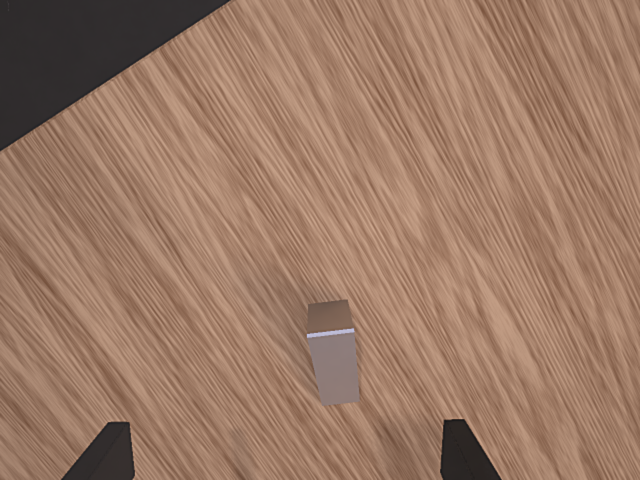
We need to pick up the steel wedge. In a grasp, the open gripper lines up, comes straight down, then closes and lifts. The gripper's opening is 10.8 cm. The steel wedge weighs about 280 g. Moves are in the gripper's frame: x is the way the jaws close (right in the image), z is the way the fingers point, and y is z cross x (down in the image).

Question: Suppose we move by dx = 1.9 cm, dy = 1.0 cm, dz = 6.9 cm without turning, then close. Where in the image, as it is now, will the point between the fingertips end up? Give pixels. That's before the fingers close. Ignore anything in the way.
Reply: [333, 371]

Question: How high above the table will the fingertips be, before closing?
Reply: 4.0 cm

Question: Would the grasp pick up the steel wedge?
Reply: No.
